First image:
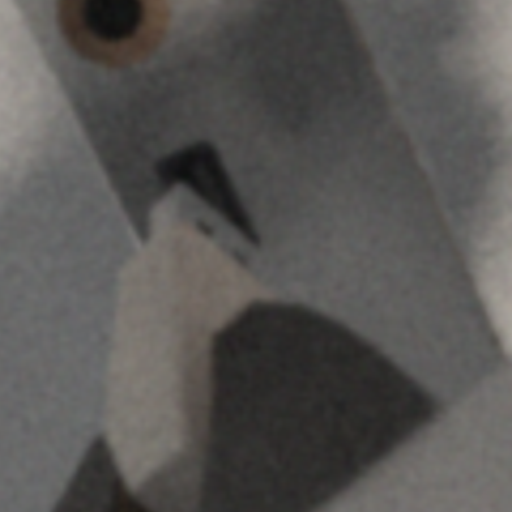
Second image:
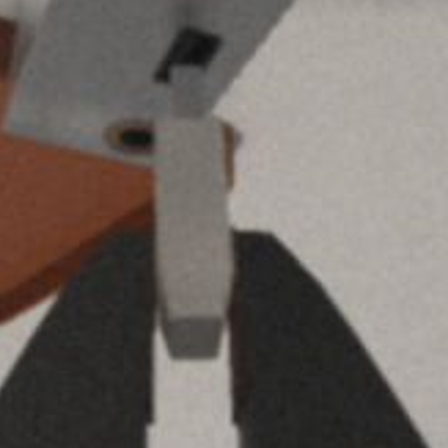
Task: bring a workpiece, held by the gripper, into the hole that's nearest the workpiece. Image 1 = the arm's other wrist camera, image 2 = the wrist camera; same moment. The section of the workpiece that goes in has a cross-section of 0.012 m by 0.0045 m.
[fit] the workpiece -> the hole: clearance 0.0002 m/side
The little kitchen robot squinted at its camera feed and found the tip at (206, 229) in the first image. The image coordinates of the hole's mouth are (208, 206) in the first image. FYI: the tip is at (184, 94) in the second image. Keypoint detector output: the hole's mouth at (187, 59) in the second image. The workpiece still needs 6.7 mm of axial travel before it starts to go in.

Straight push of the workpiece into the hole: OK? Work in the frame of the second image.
Not yet. Swing the workpiece's tail end 3° to the left and 8° further from the camera, pivoting on its tip. Turn it 21° clockwise, as seen from its tail end. Then guide it straight in.
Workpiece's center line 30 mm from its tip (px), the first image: (209, 413)
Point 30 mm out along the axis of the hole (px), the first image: (191, 332)
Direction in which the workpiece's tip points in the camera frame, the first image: [-0.01, -0.38, 0.92]
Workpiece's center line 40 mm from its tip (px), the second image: (194, 329)
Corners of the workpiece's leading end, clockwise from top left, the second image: (170, 65), (200, 65), (197, 121), (169, 121)
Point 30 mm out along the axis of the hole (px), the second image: (180, 232)
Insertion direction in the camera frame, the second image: [0.04, -0.88, 0.47]
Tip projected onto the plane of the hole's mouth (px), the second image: (185, 59)
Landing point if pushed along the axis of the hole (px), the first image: (209, 205)
